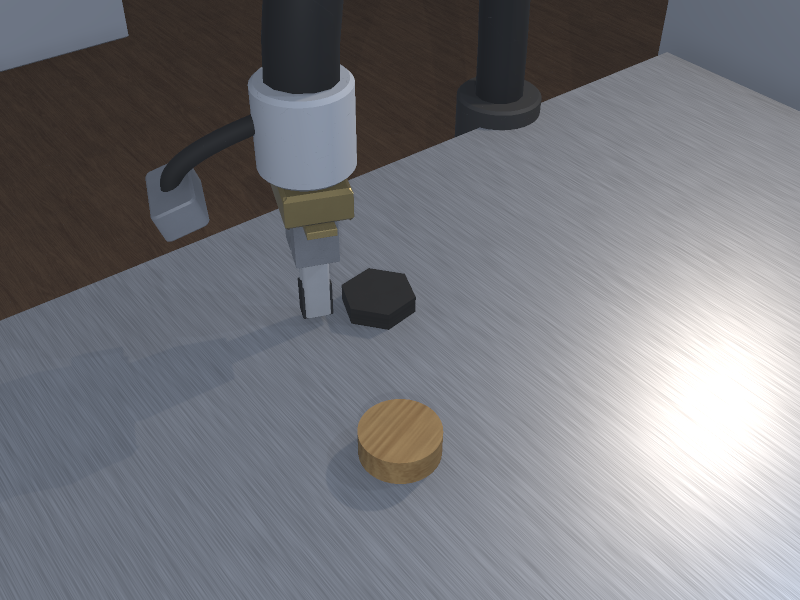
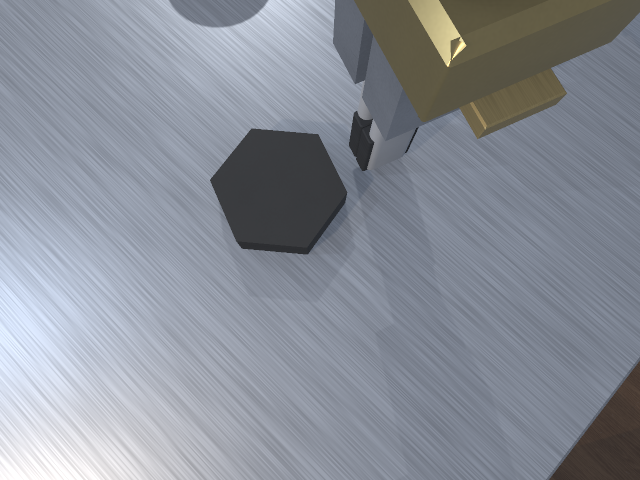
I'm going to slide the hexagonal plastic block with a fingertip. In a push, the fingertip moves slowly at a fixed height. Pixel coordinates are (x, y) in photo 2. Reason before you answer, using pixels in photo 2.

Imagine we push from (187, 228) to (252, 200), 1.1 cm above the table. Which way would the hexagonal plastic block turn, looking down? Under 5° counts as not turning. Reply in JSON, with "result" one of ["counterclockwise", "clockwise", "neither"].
Center of mass: (279, 191)
The line of the push goes through the center of mass.
That leaves almost no lever to turn it.
Answer: {"result": "neither"}
